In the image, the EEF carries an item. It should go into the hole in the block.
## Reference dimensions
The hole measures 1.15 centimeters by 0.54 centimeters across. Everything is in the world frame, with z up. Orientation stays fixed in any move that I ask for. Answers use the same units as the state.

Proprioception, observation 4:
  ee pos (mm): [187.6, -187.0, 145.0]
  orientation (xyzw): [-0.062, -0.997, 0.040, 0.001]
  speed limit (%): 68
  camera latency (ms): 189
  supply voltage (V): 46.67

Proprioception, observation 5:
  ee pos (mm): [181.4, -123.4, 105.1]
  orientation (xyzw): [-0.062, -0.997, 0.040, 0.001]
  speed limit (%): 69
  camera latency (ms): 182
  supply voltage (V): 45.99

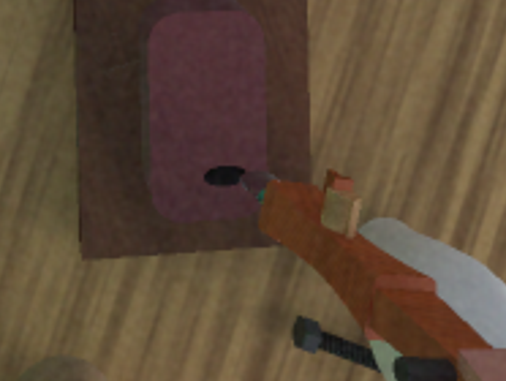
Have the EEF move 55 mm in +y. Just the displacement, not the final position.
[0.0, 55.0, 0.0]
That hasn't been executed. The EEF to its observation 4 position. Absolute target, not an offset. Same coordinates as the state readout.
[187.6, -187.0, 145.0]
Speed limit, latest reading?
69%
